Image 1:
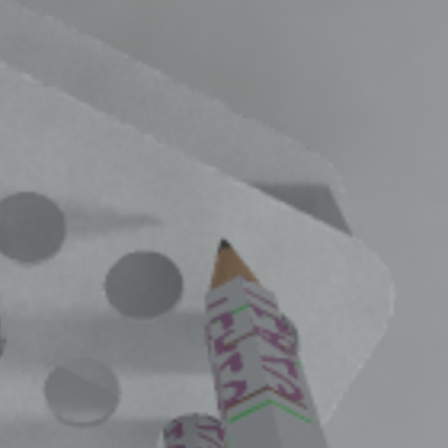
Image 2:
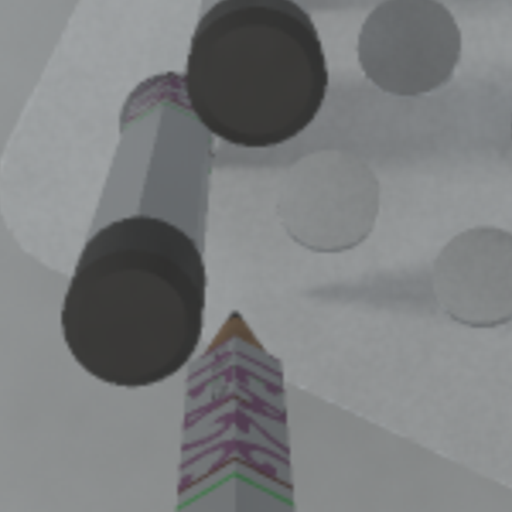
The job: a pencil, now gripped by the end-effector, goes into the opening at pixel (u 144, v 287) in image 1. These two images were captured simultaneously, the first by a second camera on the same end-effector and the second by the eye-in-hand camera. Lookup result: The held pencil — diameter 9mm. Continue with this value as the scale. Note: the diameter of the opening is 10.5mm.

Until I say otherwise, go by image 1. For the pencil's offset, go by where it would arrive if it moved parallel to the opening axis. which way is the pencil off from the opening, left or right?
right
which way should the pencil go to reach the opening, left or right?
left
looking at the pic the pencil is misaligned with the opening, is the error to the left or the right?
to the right
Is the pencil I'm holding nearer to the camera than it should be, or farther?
It's nearer than it should be.
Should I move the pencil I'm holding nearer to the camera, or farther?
I should move it farther.
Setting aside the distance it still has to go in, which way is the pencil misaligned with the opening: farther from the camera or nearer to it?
Nearer
